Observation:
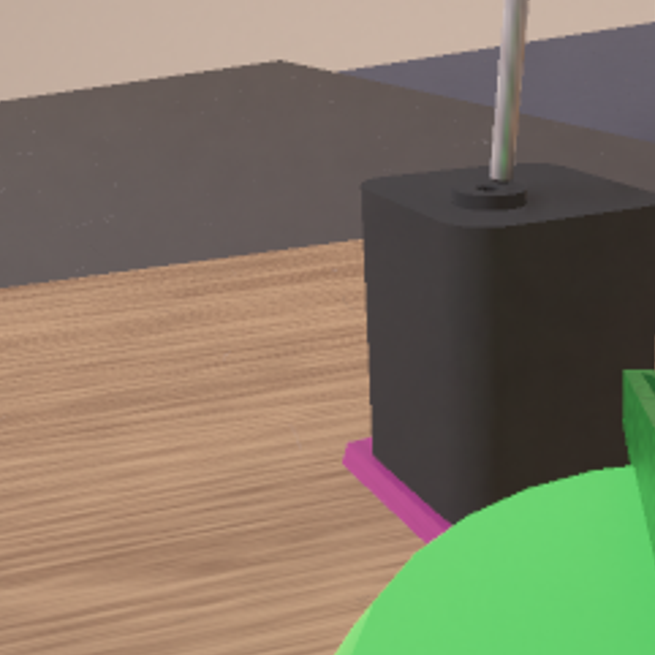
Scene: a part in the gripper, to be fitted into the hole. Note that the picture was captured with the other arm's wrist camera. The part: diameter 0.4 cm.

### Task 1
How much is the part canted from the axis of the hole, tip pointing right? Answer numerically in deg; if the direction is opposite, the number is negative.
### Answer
-5
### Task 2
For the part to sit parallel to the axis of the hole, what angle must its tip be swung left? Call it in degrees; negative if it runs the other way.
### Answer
-5
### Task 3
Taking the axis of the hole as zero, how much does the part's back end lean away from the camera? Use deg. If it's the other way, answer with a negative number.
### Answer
-3
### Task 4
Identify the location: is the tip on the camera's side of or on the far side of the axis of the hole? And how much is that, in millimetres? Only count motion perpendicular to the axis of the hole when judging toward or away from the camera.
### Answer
4 mm to the far side
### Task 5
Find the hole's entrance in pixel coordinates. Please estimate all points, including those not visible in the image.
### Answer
(489, 188)
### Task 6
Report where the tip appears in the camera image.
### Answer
(501, 181)
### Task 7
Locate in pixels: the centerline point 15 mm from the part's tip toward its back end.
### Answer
(508, 93)
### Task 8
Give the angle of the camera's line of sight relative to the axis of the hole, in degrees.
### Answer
78
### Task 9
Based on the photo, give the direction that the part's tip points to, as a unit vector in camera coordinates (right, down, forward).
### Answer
[-0.09, 0.92, 0.38]
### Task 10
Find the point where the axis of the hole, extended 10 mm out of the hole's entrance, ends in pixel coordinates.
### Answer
(489, 128)
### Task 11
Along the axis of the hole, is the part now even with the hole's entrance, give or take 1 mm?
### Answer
yes
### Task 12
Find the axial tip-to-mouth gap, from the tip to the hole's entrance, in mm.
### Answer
0
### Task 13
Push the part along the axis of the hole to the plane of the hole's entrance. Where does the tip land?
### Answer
(501, 183)
